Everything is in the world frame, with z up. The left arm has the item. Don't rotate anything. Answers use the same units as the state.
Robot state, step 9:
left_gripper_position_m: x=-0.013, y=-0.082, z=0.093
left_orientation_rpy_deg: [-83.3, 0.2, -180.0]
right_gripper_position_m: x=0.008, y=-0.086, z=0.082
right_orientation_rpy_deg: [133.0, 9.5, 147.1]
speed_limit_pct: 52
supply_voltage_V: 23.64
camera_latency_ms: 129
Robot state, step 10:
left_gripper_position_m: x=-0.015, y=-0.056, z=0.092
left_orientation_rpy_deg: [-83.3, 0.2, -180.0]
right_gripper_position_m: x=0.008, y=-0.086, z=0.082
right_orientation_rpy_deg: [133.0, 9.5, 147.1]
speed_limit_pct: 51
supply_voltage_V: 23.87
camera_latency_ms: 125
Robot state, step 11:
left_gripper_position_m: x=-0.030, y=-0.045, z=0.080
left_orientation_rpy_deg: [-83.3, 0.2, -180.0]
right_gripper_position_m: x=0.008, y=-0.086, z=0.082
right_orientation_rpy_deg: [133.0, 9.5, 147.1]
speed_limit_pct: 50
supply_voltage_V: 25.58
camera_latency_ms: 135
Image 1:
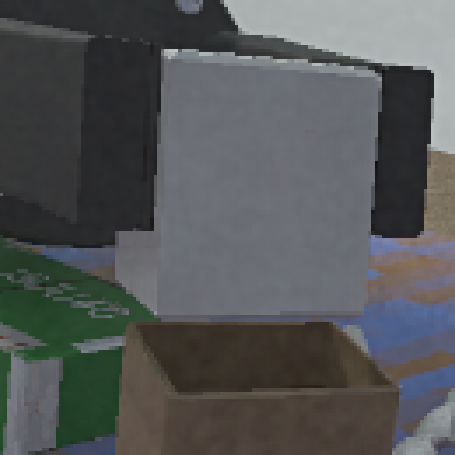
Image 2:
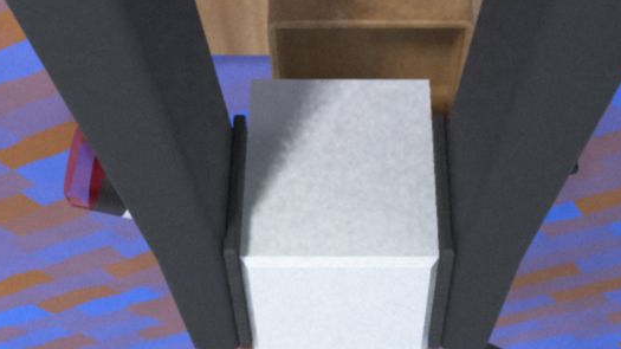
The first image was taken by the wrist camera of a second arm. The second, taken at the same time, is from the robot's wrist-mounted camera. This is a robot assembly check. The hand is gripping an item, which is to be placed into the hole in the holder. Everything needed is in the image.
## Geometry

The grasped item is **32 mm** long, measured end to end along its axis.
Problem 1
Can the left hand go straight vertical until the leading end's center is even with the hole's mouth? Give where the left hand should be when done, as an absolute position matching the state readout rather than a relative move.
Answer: x=-0.030, y=-0.045, z=0.072
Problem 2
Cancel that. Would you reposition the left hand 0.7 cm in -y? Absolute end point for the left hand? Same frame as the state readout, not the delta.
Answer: x=-0.030, y=-0.052, z=0.080
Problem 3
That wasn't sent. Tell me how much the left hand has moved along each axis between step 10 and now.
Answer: x=-0.015, y=0.011, z=-0.012
